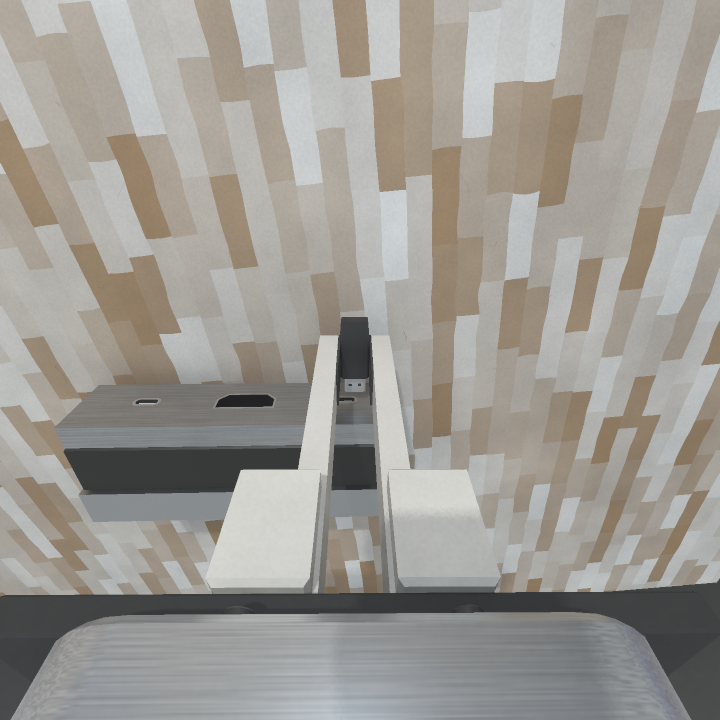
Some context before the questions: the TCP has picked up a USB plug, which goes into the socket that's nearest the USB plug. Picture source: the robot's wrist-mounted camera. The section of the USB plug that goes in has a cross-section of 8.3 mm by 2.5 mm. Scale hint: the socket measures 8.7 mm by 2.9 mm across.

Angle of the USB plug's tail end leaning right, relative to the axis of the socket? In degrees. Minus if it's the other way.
0
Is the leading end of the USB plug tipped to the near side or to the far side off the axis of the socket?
Near side
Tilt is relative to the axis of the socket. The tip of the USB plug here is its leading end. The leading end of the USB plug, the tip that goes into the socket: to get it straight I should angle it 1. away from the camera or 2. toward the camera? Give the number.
1
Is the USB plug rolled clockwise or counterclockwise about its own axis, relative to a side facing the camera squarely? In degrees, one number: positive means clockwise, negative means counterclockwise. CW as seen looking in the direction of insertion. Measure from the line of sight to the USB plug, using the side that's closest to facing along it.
0
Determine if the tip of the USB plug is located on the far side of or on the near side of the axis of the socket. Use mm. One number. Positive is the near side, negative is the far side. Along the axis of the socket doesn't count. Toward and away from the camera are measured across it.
1.3
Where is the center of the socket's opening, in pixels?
(343, 399)
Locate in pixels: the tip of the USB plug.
(354, 391)
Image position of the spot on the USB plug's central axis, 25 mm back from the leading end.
(354, 331)
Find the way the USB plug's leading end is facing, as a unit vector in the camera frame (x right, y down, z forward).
[0.00, 0.93, 0.38]
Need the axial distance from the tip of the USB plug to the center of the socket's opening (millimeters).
5.1 mm
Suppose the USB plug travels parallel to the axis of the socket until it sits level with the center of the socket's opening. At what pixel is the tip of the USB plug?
(354, 401)
